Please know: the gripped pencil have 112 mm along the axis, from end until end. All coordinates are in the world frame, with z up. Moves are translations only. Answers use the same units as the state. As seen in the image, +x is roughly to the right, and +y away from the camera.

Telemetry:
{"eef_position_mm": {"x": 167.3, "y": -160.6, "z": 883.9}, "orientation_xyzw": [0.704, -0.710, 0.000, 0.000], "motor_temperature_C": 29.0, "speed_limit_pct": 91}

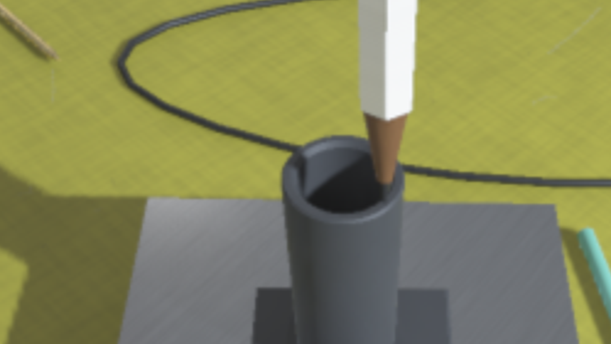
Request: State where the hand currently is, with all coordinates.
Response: {"x": 167.3, "y": -160.6, "z": 883.9}
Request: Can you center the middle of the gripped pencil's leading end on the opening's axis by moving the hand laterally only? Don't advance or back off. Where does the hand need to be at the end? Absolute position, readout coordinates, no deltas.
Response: {"x": 159.7, "y": -155.8, "z": 883.9}
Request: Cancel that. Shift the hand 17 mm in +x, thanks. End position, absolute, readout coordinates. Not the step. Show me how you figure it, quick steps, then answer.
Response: Now at {"x": 167.3, "y": -160.6, "z": 883.9}
Move by {"x": 17.0, "y": 0.0, "z": 0.0}
x: 167.3 + 17.0 = 184.3
y: -160.6 + 0.0 = -160.6
z: 883.9 + 0.0 = 883.9
So: {"x": 184.3, "y": -160.6, "z": 883.9}
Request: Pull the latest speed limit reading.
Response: 91%
